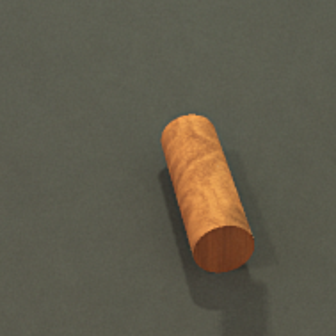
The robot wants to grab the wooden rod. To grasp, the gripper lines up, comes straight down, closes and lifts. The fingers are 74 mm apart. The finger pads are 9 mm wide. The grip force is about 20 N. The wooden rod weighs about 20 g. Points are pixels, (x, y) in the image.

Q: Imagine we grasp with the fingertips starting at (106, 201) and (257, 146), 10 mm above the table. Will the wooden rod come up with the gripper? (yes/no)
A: yes
